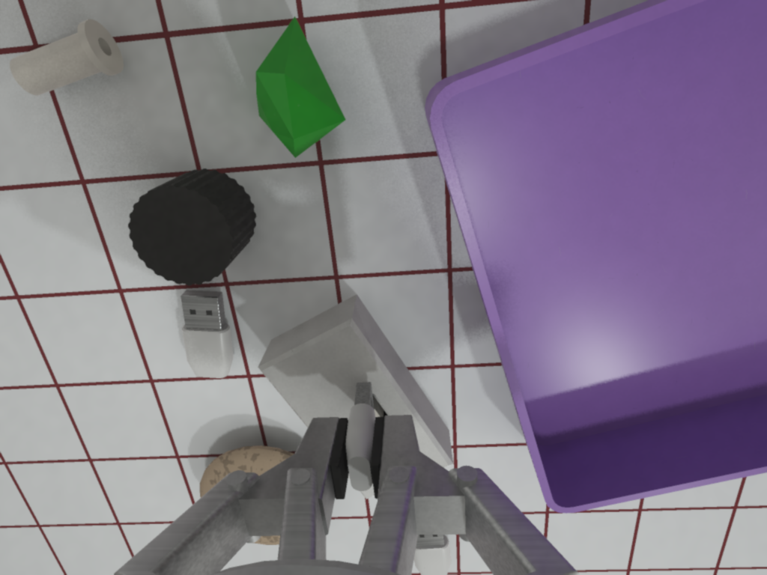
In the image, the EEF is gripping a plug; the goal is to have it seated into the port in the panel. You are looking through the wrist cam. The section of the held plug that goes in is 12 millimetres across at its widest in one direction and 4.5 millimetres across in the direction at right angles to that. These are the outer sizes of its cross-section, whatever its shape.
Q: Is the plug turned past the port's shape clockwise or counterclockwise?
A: clockwise
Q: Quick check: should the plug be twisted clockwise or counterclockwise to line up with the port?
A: counterclockwise
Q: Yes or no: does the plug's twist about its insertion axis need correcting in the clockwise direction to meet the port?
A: No
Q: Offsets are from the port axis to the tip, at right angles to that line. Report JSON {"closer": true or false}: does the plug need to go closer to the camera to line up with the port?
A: {"closer": false}
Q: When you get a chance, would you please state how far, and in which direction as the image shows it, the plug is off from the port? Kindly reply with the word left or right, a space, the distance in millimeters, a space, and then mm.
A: left 3.6 mm
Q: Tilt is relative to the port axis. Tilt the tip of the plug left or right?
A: Right
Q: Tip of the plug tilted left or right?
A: Left
